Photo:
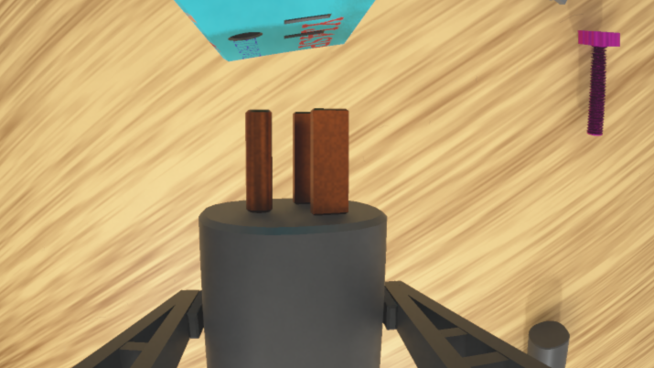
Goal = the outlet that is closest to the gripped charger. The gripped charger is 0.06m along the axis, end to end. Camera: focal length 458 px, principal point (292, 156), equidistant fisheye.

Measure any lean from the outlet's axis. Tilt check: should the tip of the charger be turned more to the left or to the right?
left

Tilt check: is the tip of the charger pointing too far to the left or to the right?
right

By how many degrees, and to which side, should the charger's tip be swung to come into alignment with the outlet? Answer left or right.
9 degrees, left
